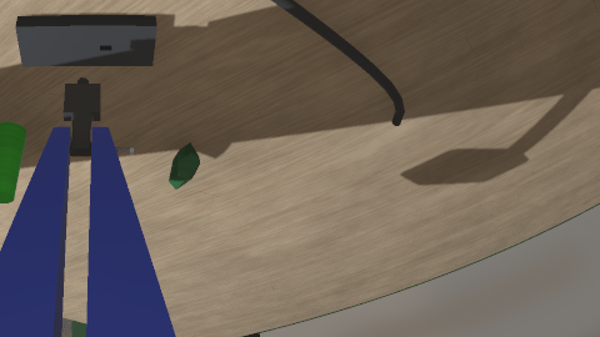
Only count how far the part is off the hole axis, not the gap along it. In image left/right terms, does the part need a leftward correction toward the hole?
No
